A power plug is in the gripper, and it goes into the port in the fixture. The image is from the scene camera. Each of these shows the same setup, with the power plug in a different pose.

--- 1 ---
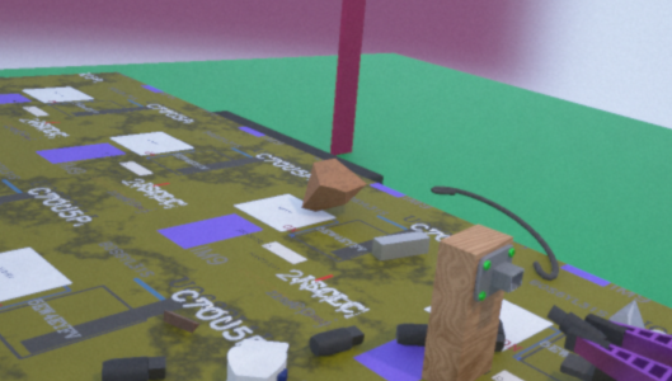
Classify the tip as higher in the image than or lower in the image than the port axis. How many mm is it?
lower, 11 mm
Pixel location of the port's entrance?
(516, 280)
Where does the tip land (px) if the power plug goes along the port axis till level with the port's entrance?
(513, 296)
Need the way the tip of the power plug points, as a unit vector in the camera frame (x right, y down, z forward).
[-0.75, -0.49, 0.44]
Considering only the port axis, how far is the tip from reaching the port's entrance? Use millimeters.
31 mm

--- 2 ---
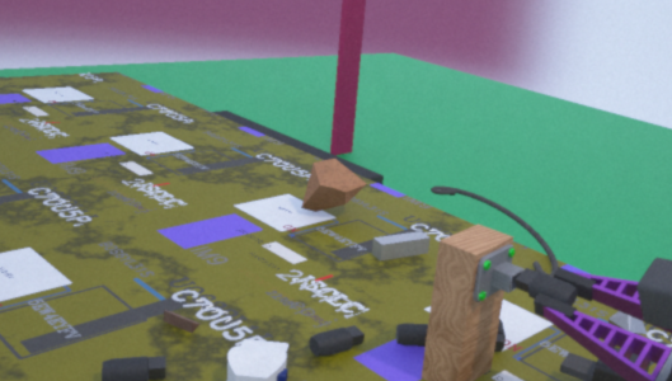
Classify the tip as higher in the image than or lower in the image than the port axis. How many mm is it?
higher, 2 mm
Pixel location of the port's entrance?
(516, 280)
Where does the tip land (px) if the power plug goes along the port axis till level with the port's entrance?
(519, 278)
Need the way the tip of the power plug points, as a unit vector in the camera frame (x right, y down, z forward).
[-0.81, -0.29, 0.51]
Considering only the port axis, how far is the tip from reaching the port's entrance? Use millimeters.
1 mm

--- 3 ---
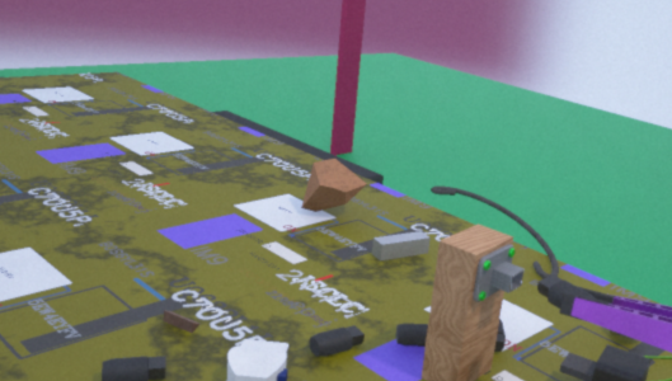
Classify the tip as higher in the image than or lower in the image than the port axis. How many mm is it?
higher, 5 mm
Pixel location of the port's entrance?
(516, 280)
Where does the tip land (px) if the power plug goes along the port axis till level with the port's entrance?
(517, 273)
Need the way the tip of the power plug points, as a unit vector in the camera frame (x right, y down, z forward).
[-0.62, -0.33, 0.71]
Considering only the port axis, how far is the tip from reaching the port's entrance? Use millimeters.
22 mm
